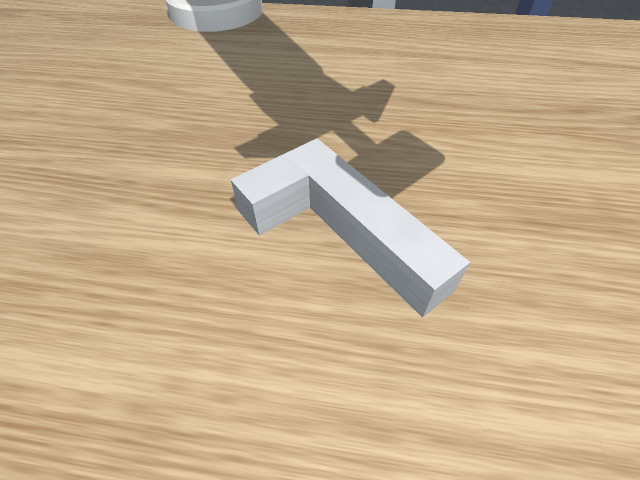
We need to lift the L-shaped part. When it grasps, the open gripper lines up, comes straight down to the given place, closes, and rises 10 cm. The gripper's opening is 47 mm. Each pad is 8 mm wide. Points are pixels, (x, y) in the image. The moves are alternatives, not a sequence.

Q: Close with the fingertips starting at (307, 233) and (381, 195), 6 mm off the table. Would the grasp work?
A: Yes.

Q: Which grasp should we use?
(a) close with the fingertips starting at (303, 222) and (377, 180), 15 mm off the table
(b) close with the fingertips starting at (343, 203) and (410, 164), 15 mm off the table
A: (a)

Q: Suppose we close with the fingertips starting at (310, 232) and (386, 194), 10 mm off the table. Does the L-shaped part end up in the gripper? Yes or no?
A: Yes

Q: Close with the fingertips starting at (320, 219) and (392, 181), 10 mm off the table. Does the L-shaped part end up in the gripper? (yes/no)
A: yes

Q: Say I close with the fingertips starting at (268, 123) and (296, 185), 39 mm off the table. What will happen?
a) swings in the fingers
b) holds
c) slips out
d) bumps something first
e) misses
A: e

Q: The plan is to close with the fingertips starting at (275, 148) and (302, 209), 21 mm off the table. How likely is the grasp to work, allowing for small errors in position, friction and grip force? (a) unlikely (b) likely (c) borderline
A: c

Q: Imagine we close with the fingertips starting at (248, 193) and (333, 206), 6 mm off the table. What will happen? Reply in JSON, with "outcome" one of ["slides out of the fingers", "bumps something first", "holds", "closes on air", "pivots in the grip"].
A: {"outcome": "bumps something first"}

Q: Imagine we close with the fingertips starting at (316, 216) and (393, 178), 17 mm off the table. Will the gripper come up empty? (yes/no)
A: no

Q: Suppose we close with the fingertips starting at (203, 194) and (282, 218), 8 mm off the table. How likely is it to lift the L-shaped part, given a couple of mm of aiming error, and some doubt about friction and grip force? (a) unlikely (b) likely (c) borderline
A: a
